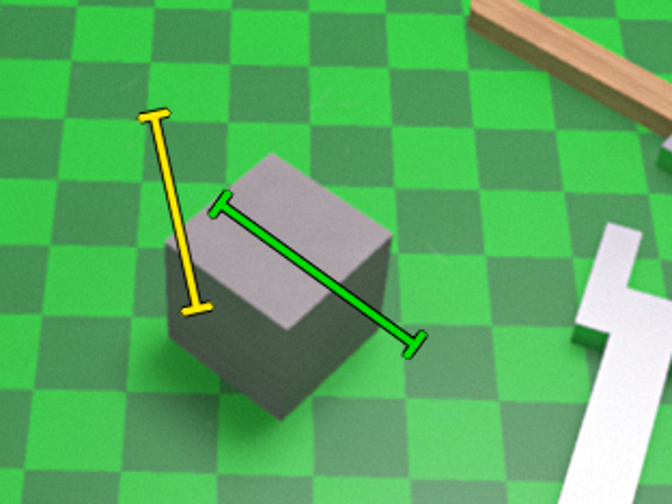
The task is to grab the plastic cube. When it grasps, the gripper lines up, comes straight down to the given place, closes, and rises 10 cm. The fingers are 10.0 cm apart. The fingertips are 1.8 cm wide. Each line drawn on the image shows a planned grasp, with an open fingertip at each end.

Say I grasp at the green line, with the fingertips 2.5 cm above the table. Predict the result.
It's held firmly, and lifts cleanly.
